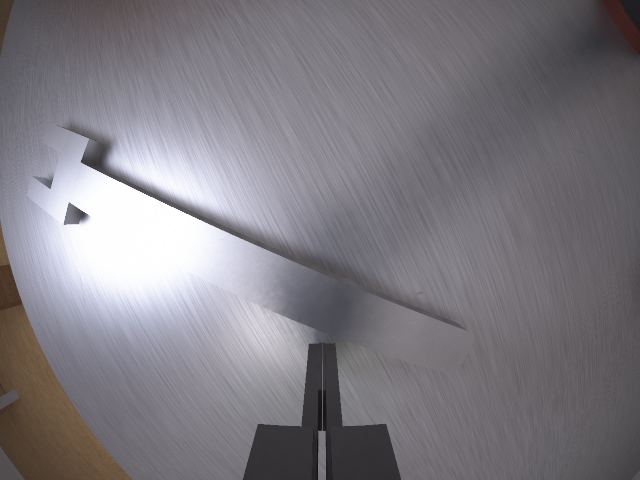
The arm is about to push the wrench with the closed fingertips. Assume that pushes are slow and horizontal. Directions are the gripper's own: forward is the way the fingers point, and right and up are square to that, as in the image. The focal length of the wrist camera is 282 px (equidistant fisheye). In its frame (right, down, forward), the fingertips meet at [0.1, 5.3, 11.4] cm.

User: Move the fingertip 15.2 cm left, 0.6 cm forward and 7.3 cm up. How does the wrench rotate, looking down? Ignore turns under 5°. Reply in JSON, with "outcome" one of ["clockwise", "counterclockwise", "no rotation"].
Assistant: {"outcome": "no rotation"}

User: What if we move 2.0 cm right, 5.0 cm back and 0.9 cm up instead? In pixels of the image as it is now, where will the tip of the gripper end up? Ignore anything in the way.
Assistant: [394, 425]
